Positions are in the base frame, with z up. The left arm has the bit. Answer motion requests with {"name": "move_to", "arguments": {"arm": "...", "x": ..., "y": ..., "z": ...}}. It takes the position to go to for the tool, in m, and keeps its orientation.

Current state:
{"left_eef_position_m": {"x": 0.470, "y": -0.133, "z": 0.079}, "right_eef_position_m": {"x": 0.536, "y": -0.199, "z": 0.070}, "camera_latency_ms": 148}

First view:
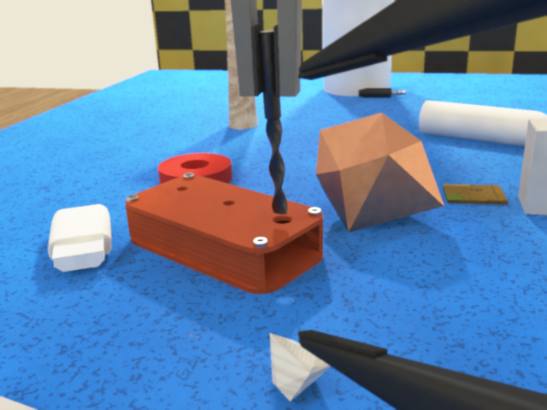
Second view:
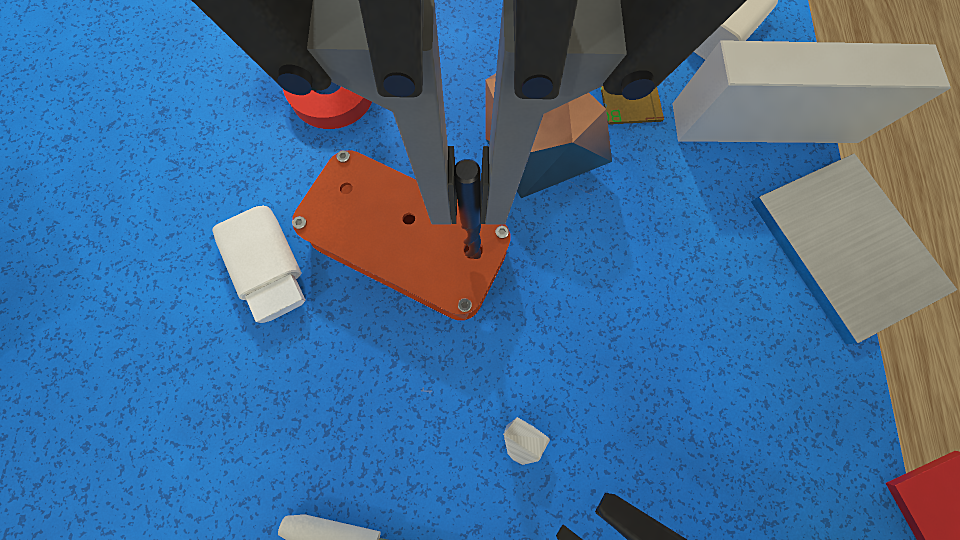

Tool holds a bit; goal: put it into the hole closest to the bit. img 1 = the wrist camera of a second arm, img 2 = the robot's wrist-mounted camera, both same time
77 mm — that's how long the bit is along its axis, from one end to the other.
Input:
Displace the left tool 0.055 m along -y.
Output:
{"name": "move_to", "arguments": {"arm": "left", "x": 0.470, "y": -0.188, "z": 0.079}}

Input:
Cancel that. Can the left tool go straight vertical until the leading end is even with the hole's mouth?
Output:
{"name": "move_to", "arguments": {"arm": "left", "x": 0.470, "y": -0.133, "z": 0.074}}
